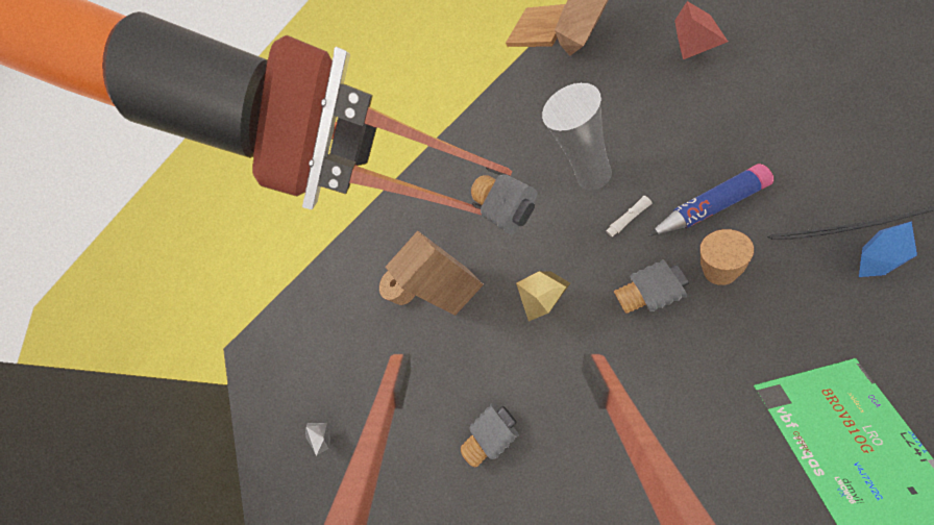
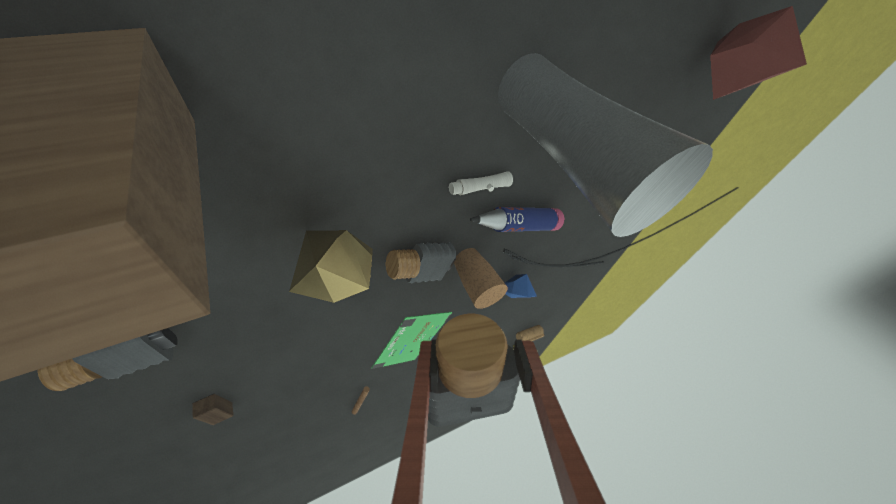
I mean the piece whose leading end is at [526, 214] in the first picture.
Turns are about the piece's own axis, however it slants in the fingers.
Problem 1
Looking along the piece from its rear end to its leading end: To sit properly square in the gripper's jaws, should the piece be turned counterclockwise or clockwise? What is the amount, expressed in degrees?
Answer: Clockwise, 11 deg
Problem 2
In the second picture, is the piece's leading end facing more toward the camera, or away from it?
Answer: Away
